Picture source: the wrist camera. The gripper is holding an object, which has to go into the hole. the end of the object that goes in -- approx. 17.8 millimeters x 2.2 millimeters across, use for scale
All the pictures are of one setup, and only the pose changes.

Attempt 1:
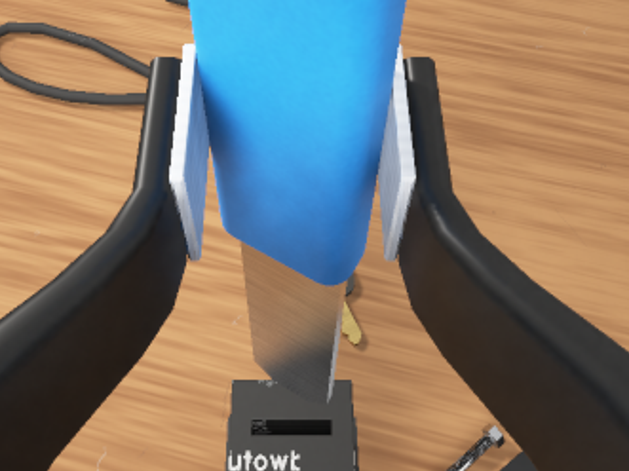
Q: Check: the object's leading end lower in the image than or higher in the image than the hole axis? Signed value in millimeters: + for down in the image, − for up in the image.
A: -2.0
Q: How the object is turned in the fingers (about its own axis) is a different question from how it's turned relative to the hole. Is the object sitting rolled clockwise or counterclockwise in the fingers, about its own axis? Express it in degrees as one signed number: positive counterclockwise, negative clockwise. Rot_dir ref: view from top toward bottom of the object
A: -31
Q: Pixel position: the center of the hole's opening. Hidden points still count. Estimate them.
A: (292, 427)
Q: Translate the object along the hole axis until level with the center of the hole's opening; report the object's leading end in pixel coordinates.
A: (292, 418)

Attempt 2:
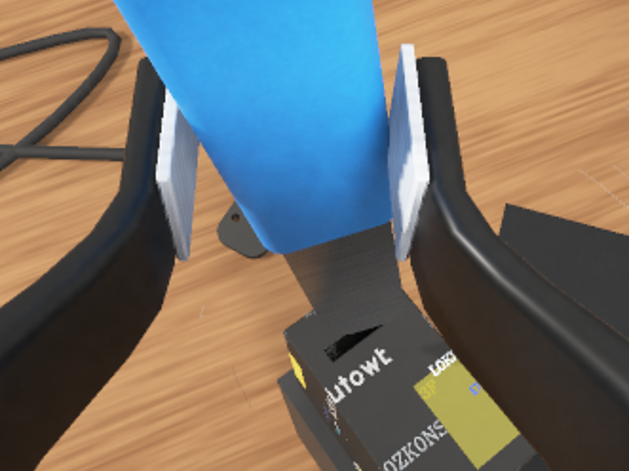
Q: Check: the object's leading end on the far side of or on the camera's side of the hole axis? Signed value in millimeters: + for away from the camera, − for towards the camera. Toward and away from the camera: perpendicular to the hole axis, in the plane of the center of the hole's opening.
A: -2.1
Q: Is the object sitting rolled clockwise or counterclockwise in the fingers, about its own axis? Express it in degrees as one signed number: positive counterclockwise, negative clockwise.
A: 14
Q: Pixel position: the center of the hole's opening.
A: (360, 332)
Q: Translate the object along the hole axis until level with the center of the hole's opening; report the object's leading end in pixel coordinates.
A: (368, 340)

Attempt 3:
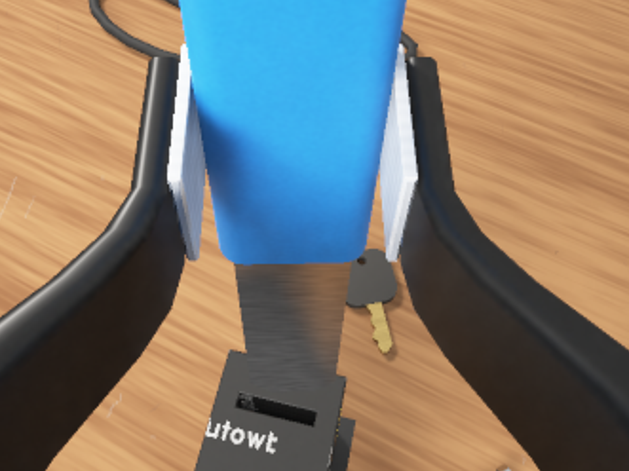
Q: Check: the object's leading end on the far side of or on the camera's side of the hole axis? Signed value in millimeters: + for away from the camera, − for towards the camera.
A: -1.0
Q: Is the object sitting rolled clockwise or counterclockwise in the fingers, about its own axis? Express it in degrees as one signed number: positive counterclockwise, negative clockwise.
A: 1
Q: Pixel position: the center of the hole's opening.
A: (276, 409)
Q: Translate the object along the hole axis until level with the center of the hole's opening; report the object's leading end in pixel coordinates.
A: (292, 412)

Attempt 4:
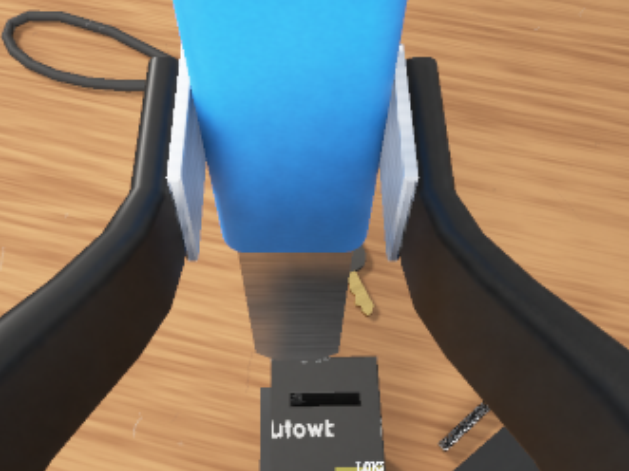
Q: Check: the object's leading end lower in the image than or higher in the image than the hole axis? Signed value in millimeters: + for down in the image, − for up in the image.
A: 1.8
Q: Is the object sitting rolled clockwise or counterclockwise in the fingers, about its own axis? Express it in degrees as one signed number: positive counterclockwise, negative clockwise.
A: 0
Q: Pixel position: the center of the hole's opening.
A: (325, 399)
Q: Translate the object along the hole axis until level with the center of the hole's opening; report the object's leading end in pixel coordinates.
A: (296, 405)

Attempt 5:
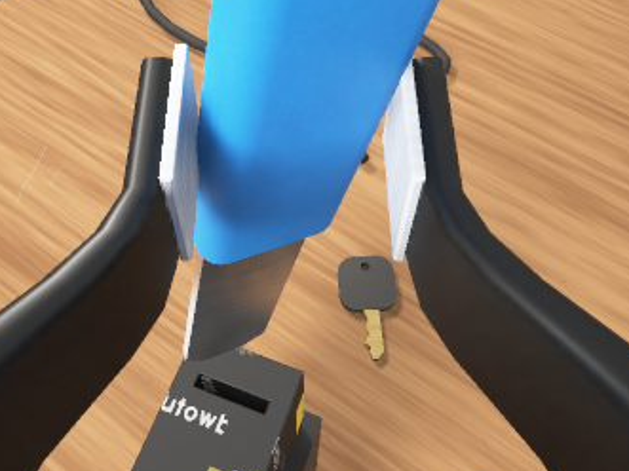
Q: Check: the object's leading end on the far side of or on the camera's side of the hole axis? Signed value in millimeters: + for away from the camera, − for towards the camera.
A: 1.9
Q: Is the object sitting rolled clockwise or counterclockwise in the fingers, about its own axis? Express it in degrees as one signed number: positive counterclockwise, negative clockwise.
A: 22
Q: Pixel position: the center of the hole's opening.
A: (231, 393)
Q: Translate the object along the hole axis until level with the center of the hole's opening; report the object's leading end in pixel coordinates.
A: (228, 386)

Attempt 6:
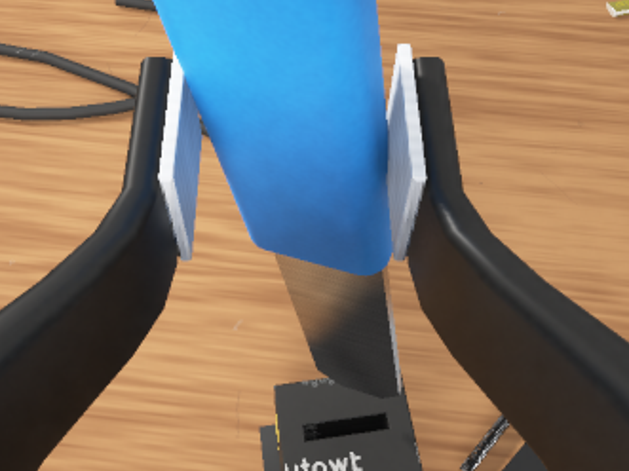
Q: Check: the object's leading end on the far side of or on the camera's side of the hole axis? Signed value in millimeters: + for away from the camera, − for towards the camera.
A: 5.4
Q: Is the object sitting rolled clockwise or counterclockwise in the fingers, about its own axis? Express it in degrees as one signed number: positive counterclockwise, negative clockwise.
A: -20
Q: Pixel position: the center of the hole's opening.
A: (346, 426)
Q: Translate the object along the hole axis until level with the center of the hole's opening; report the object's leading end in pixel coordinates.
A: (358, 404)

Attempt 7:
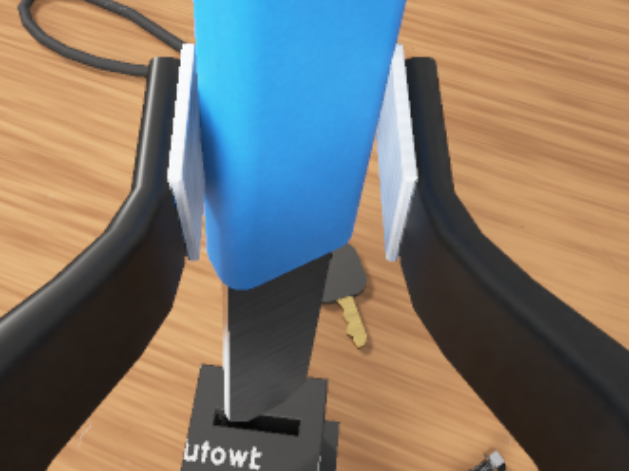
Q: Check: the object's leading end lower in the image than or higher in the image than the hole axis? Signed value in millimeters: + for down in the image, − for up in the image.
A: -0.4
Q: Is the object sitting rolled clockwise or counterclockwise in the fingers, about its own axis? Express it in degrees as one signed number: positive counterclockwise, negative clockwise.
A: 29
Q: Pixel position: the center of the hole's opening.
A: (257, 422)
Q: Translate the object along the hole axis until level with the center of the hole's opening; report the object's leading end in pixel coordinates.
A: (265, 420)

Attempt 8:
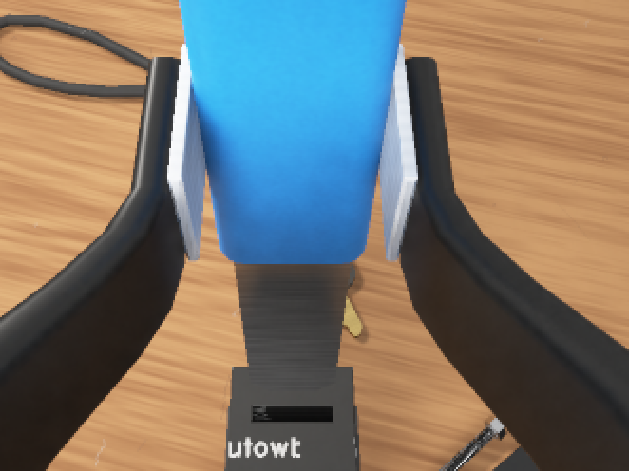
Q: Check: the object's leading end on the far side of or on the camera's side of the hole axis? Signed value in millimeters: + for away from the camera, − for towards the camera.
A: 0.0
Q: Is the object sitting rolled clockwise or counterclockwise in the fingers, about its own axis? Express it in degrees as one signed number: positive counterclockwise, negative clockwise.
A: 0
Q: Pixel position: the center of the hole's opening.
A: (292, 413)
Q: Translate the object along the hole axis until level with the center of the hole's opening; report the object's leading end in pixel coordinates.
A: (292, 413)
